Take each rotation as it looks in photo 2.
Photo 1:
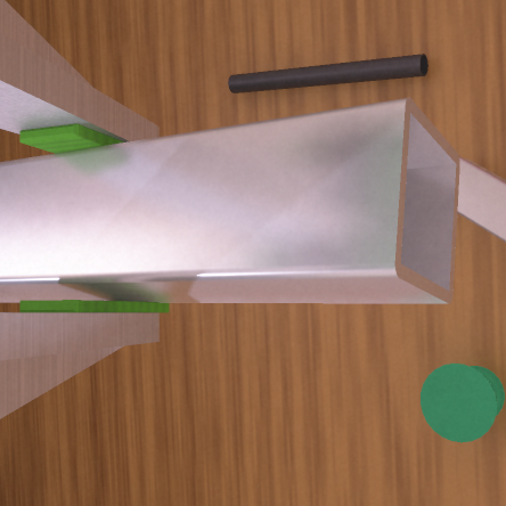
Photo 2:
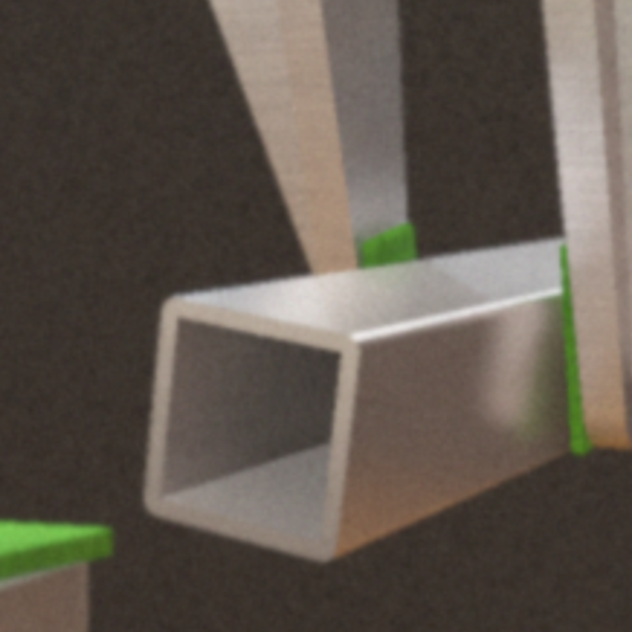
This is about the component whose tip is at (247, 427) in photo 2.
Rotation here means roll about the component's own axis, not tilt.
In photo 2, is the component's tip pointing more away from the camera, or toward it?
Toward

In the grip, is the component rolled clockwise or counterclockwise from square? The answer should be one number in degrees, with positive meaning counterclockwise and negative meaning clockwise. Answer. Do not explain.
-8

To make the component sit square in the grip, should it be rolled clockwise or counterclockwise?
Counterclockwise
